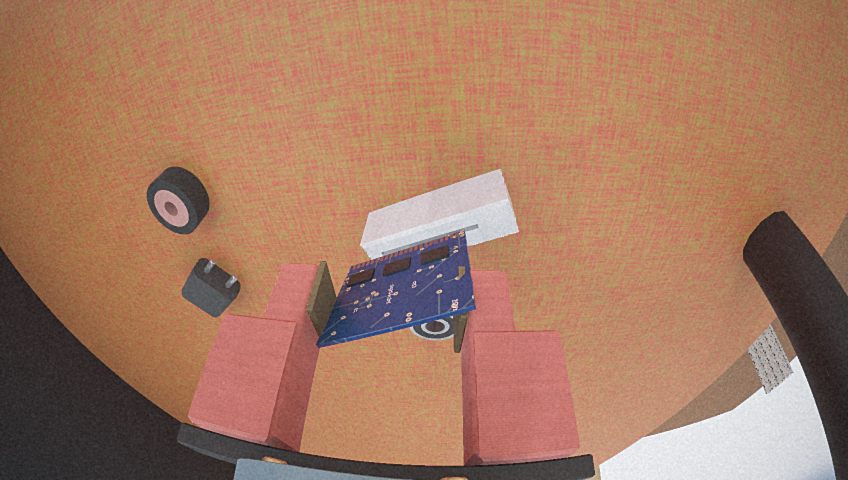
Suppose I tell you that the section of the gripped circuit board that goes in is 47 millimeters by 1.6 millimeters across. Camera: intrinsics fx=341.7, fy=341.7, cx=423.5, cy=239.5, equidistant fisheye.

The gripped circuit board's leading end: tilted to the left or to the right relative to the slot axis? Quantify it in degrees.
Right, 1°
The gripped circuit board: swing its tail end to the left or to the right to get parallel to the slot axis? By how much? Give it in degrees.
Right, 1°
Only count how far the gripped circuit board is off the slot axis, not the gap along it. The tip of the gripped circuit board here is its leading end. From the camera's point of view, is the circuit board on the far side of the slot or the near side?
The near side
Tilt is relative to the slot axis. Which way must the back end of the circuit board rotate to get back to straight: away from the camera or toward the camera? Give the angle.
Away from the camera, 16°
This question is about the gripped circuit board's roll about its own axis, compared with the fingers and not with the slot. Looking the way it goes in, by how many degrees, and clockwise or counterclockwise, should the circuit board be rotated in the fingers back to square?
It should be rotated 22° clockwise back to square.
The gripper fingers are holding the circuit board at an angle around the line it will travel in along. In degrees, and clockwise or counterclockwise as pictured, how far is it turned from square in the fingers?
22 degrees, counterclockwise
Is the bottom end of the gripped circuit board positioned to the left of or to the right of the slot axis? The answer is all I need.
Left
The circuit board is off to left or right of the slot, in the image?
Left
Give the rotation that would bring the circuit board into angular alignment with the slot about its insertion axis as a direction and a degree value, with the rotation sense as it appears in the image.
anticlockwise 2 deg
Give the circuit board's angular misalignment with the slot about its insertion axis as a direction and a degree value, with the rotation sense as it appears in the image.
clockwise 2 deg
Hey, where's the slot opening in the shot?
(428, 240)
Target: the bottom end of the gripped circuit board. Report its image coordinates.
(406, 250)
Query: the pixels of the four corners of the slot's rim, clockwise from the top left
(380, 252), (477, 223), (479, 227), (383, 256)
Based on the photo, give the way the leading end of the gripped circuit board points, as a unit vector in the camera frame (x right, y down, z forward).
[0.05, -0.43, 0.90]
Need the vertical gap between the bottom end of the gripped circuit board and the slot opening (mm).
22 mm
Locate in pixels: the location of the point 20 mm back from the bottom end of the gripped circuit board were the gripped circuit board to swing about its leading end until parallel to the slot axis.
(401, 290)
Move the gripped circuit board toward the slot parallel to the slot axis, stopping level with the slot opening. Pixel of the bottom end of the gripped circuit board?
(410, 215)
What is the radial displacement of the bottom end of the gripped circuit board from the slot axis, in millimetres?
16 mm
